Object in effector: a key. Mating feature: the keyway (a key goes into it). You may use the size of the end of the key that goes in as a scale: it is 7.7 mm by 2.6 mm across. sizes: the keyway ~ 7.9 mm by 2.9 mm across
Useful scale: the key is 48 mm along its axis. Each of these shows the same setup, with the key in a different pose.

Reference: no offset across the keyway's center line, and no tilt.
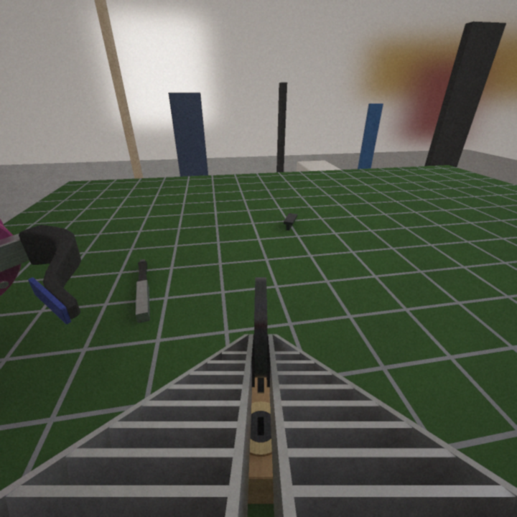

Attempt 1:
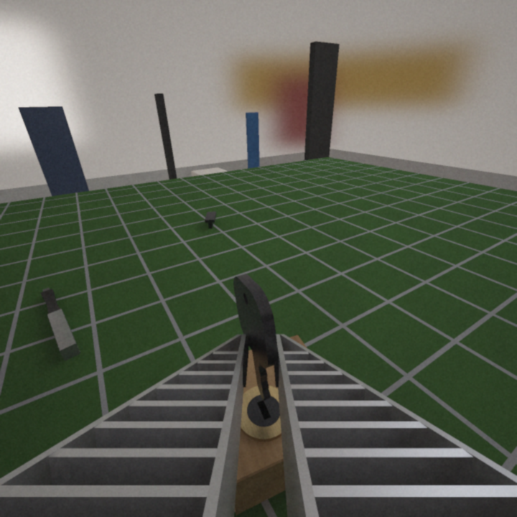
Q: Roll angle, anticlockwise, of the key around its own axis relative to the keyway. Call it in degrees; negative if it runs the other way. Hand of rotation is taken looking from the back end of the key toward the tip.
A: 2
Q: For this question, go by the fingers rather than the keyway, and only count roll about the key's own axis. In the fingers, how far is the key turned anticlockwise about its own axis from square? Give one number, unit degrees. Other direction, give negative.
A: 23
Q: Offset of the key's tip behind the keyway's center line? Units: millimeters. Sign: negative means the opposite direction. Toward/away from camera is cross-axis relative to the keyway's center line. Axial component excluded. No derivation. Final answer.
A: -1.7
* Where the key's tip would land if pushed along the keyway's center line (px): (265, 413)
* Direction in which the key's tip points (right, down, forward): [0.12, 0.93, 0.34]

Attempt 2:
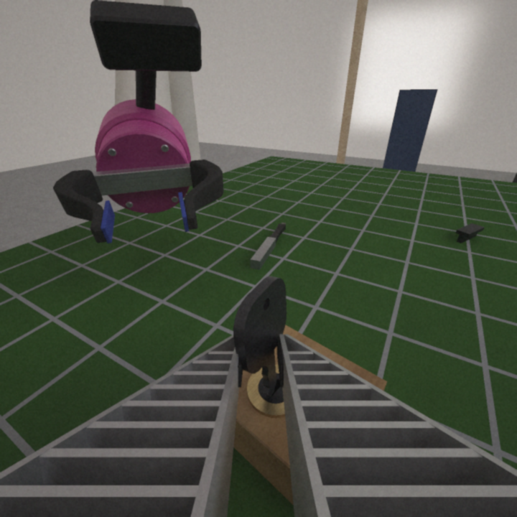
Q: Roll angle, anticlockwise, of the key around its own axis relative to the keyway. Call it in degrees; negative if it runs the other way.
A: 10
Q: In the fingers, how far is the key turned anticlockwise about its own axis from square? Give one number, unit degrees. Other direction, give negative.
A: -30
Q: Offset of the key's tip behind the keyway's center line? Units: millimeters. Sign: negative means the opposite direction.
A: -3.6
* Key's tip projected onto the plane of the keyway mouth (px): (269, 395)
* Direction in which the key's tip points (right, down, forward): [0.07, 0.89, 0.45]
